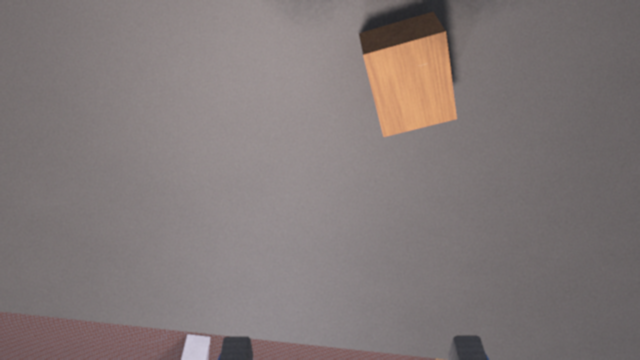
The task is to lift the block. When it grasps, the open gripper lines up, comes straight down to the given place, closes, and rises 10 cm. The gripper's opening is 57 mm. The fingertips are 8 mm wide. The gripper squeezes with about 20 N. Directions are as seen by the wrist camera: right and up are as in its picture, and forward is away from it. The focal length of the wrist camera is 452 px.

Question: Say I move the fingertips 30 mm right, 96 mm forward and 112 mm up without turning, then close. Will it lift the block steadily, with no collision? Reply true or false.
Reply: true
